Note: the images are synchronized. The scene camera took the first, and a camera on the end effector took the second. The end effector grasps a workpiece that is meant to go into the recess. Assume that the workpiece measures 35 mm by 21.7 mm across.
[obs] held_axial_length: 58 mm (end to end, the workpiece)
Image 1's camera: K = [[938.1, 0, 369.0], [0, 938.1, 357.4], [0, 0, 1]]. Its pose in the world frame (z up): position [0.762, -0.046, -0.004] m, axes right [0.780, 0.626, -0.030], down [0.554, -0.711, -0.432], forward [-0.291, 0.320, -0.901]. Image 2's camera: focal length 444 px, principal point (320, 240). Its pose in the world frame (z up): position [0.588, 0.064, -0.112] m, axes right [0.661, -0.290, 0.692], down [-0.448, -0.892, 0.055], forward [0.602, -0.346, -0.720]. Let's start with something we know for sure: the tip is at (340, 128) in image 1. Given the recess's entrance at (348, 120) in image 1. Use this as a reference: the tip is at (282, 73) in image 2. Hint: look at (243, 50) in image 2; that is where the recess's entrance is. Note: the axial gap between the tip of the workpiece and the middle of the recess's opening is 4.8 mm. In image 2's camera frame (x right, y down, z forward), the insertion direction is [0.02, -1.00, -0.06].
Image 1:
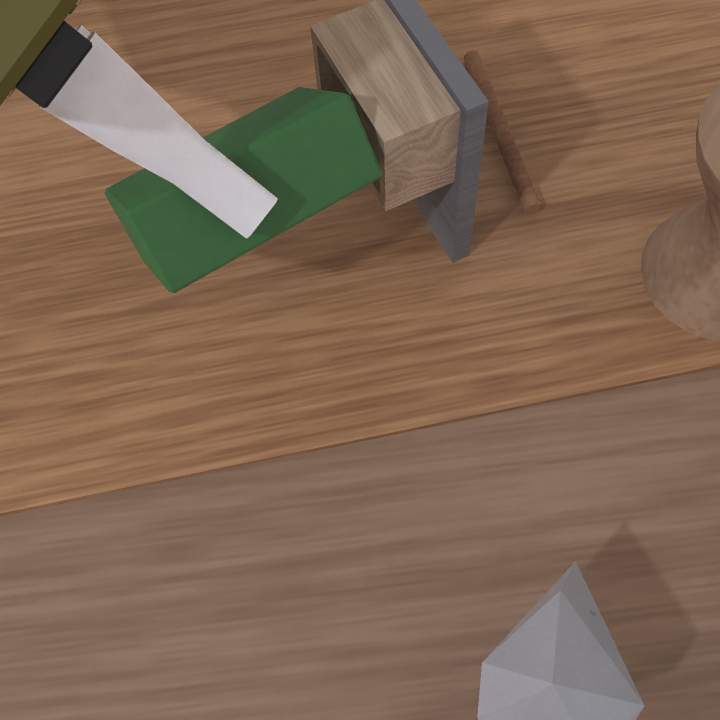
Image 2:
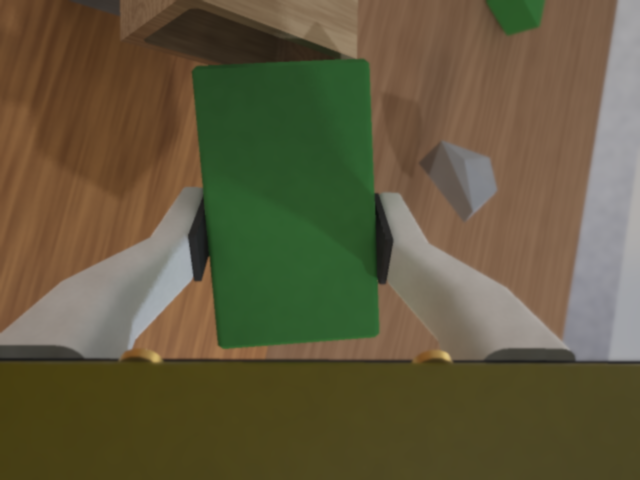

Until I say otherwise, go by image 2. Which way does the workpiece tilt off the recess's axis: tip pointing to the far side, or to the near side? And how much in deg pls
near side, 5 degrees

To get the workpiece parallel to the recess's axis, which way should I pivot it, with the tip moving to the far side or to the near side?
far side

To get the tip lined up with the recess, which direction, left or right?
left

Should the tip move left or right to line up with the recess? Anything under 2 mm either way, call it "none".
left

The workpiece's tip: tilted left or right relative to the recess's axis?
left

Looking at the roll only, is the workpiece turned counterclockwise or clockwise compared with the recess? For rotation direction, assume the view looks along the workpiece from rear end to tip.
counterclockwise
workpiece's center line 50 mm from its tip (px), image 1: (163, 225)
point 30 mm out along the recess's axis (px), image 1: (241, 164)
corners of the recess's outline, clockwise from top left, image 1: (316, 42), (378, 141), (380, 196), (322, 101)
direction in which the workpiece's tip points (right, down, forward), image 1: [0.84, -0.51, 0.20]
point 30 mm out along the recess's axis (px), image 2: (243, 189)
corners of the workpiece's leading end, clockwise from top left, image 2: (195, 65), (365, 58), (351, 79), (213, 85)
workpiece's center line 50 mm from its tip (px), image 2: (296, 296)
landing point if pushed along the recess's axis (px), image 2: (282, 51)
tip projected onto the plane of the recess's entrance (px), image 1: (358, 121)

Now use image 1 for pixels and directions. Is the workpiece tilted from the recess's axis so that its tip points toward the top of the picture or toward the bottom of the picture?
up

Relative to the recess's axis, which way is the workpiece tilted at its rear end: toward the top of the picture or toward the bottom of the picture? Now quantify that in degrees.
down, 6 degrees
